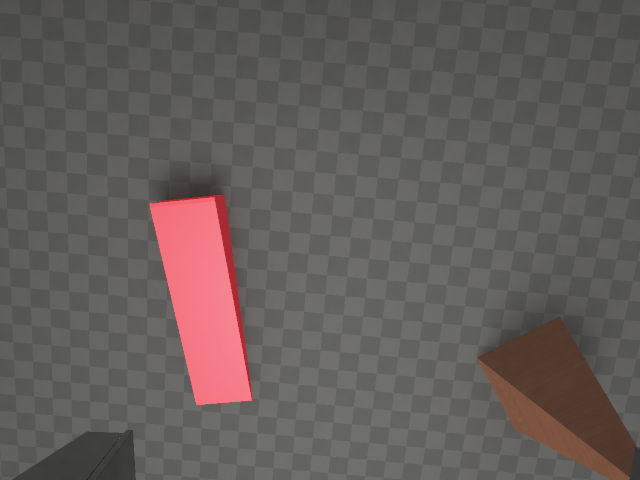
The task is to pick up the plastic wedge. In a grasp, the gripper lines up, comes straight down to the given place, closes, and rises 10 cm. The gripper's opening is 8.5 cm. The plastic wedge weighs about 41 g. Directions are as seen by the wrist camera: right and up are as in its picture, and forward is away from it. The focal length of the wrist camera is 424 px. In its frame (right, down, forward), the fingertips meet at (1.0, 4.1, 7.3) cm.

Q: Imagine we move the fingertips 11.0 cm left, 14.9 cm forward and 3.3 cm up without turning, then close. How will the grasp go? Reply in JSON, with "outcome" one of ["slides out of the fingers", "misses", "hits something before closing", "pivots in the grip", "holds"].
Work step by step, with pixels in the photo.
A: Open fingertips: (50, 253) and (210, 257)
Their height above the table: 1.2 cm
Way in: a finger hits the plastic wedge at (208, 246).
Answer: {"outcome": "hits something before closing"}

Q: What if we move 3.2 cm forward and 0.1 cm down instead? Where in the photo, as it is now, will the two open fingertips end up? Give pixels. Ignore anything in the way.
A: (191, 401) and (533, 412)

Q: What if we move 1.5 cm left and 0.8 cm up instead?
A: (51, 418) and (541, 435)

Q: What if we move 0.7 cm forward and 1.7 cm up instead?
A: (150, 356) and (602, 370)
